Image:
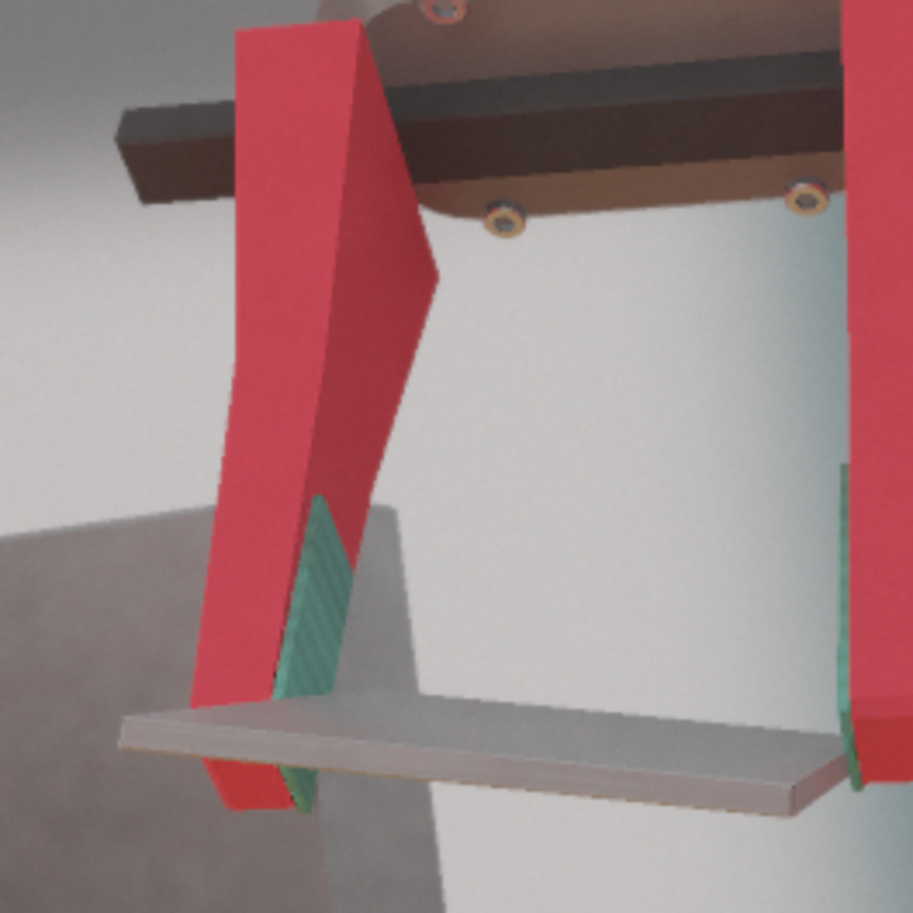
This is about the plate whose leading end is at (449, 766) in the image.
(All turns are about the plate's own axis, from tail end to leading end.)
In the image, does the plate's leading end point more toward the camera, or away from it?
Toward

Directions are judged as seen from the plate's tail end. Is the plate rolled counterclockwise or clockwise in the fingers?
Counterclockwise
